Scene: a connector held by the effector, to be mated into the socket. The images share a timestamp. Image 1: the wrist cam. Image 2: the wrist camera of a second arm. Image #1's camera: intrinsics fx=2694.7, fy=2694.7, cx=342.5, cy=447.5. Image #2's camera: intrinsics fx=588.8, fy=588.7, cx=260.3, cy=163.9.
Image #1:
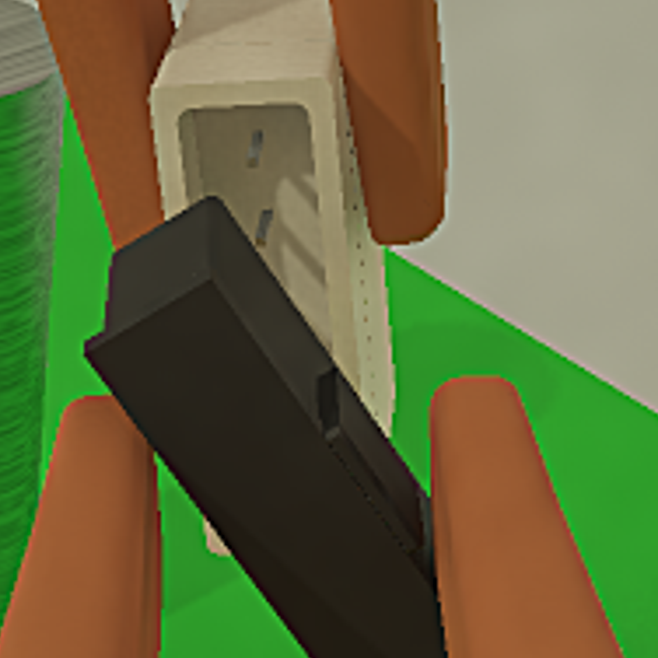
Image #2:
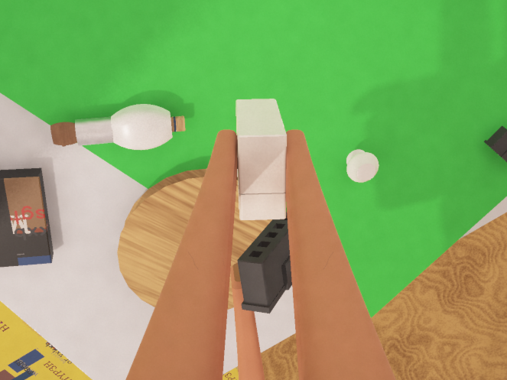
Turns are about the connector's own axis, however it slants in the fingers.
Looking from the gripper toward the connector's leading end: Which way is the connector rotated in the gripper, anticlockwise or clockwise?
anticlockwise

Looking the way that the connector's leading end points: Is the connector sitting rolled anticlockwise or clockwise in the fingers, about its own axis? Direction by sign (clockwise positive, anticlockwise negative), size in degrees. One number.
-30
